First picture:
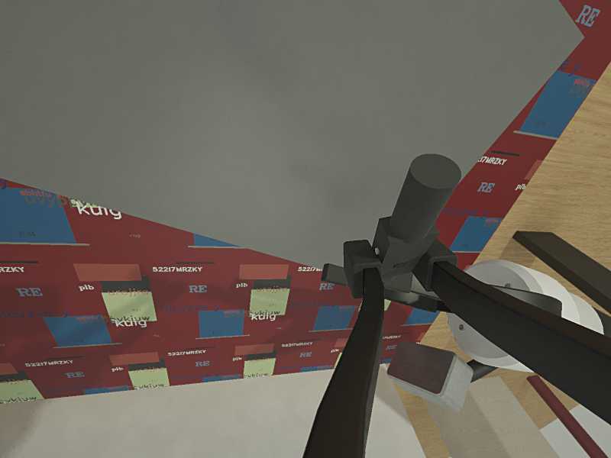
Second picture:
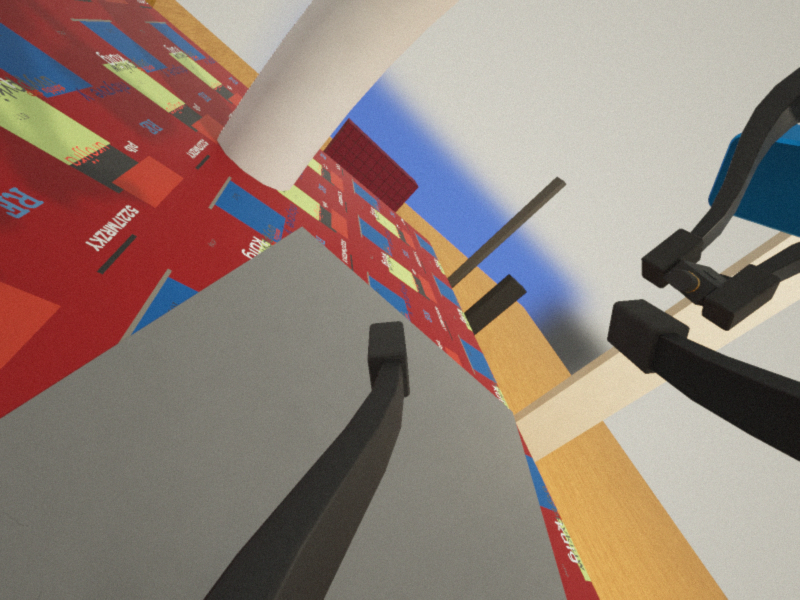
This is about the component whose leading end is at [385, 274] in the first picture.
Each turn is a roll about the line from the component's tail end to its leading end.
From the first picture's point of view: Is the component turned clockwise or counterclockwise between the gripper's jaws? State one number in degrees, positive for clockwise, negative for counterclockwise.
-8
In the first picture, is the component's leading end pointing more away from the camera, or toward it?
Away
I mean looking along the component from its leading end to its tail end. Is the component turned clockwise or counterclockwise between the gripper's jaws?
Clockwise
